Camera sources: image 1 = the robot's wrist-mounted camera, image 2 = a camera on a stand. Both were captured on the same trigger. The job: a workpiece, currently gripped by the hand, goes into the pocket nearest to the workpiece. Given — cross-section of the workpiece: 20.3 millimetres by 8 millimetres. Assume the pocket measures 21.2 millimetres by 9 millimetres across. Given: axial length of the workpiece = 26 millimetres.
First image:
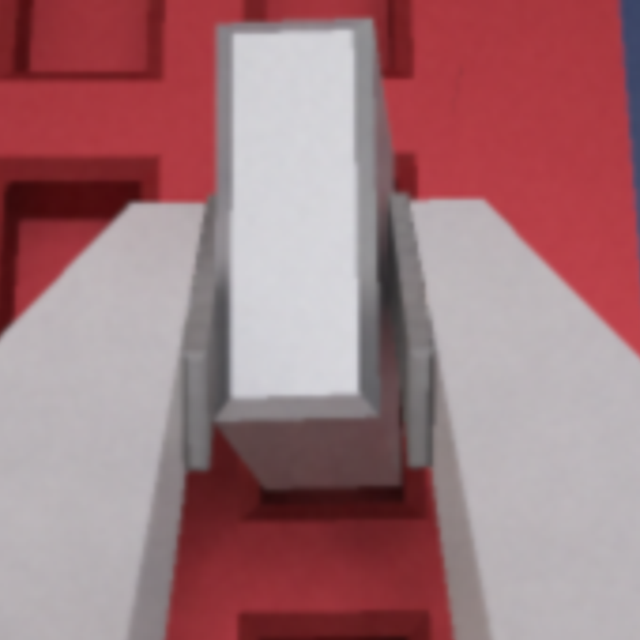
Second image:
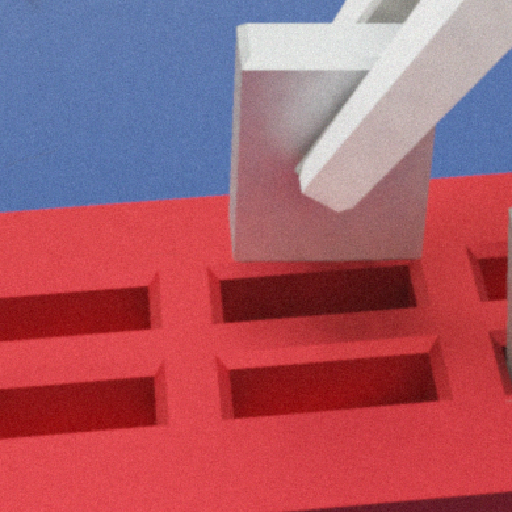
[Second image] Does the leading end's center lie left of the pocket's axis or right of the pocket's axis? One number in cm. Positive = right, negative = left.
0.09

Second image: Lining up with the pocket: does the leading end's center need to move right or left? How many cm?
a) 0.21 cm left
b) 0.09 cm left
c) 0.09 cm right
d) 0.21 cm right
b

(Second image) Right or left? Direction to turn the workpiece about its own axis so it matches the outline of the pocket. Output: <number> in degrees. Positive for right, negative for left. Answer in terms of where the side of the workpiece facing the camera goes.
0

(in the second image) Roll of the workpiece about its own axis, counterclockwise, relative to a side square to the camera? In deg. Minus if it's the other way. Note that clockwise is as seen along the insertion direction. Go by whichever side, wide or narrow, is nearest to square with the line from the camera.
8

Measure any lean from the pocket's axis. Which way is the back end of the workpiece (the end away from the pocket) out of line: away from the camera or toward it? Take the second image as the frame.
Toward it

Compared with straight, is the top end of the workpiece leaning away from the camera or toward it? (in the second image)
Toward

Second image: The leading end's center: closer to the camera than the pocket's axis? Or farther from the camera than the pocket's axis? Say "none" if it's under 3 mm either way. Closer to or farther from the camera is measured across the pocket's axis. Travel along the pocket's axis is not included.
none

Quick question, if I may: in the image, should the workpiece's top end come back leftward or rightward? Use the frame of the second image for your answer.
It should come back 5° leftward.

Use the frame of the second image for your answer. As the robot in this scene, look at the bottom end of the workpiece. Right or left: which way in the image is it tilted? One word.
left
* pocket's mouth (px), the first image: (330, 329)
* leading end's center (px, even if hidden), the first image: (332, 319)
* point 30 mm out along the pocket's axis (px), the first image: (335, 159)
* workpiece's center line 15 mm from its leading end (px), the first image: (312, 261)
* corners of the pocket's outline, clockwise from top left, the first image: (261, 172), (397, 171), (405, 498), (259, 500)
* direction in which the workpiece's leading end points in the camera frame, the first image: [0.05, 0.38, 0.93]
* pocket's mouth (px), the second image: (317, 285)
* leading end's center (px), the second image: (324, 243)
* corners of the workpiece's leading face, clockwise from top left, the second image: (237, 227), (404, 225), (410, 259), (241, 262)
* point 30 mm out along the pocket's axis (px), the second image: (307, 45)
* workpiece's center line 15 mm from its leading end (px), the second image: (332, 130)
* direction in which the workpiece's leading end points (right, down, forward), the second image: [-0.07, 0.79, 0.61]
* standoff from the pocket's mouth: 0.54 cm
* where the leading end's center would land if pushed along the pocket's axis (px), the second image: (325, 284)
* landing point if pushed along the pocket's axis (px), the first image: (331, 343)

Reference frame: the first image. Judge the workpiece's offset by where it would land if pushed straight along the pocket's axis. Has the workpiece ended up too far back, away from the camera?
No

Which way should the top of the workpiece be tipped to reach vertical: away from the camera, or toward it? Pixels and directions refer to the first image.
away

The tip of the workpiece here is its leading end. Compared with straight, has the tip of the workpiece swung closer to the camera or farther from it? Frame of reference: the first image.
farther
